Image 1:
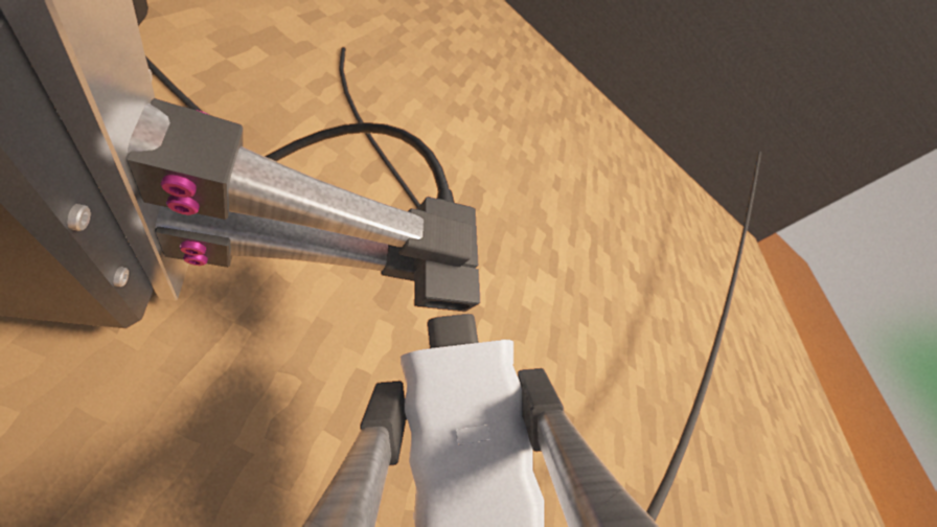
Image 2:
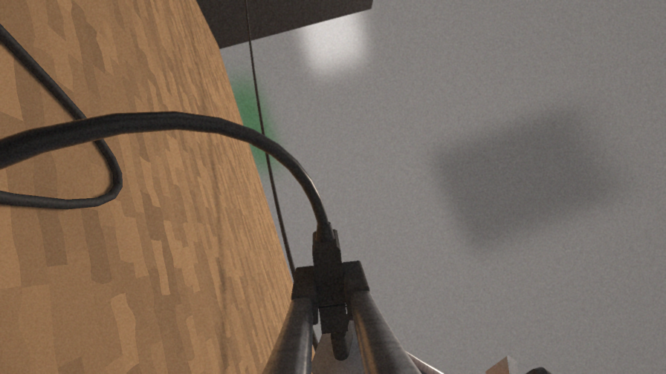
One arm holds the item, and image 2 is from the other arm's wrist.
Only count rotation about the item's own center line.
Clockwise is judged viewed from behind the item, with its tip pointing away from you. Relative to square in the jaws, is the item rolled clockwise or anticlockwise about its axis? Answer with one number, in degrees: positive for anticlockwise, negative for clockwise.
-8.6
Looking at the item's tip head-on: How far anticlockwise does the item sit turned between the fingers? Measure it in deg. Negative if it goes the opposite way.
8.6
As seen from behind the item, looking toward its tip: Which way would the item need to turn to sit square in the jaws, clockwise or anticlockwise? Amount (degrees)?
Anticlockwise, 8.6°
